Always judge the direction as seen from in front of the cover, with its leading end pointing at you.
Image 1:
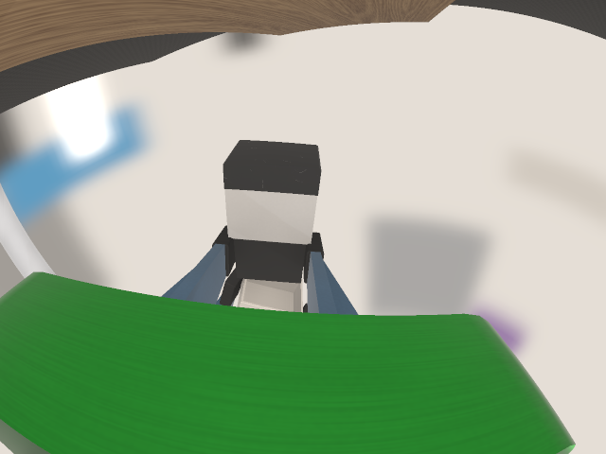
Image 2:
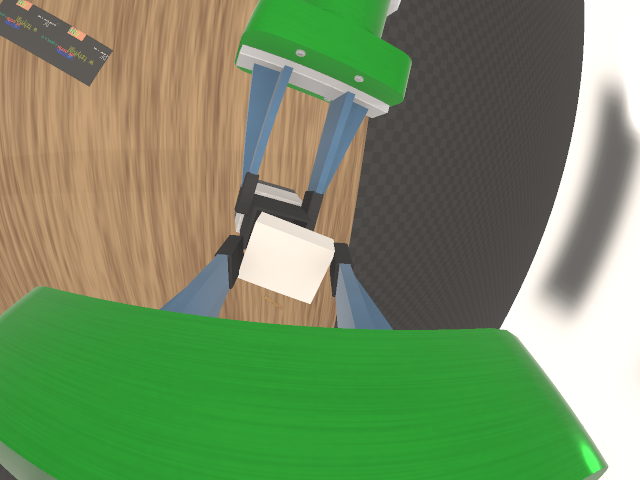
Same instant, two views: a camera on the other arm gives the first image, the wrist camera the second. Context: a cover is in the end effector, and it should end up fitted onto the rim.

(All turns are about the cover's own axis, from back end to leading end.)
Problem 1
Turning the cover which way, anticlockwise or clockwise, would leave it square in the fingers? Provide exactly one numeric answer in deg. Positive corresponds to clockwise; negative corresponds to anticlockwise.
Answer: +18
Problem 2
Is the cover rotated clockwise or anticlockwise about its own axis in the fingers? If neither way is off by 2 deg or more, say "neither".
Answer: Anticlockwise
